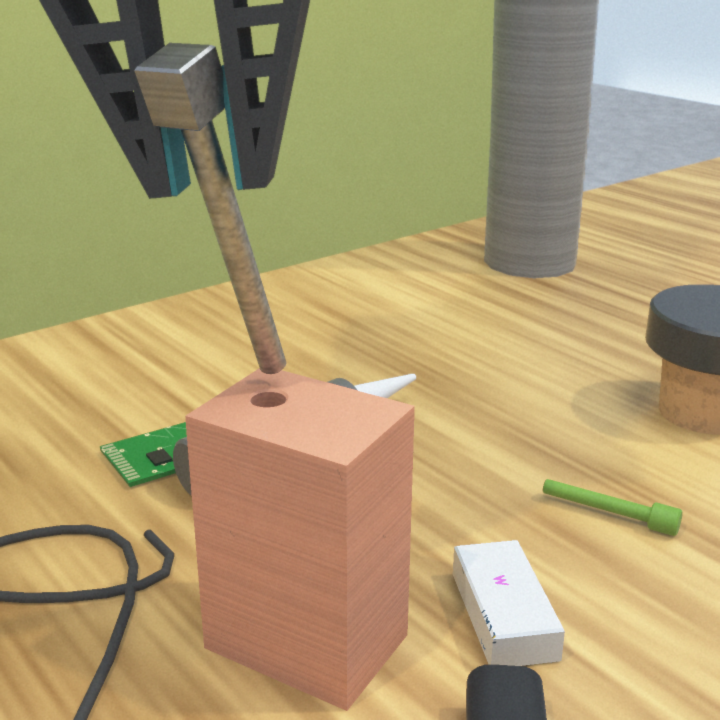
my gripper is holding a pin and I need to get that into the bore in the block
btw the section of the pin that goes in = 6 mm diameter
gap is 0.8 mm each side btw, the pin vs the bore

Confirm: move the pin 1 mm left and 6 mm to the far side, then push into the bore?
Not yet. That move goes the wrong way. Tilt the pin's rear end 12 degrees right and 14 degrees to the far side, pivoting on its leading end. Move the pin 1 mm left and 6 mm to the near side. Then push it straight in.
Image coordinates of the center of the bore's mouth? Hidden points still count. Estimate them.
(268, 397)
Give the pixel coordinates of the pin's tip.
(273, 367)
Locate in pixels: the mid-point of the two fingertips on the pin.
(213, 187)
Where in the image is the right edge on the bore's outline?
(286, 397)
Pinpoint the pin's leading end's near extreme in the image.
(274, 373)
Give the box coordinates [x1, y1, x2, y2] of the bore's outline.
[250, 389, 286, 406]
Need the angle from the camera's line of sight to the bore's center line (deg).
63
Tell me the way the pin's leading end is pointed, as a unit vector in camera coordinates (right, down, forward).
[0.18, 0.75, 0.64]
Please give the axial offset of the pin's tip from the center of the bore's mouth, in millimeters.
4
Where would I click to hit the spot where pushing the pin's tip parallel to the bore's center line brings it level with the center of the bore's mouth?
(274, 385)
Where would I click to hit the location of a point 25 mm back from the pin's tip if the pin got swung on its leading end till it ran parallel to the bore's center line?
(269, 258)
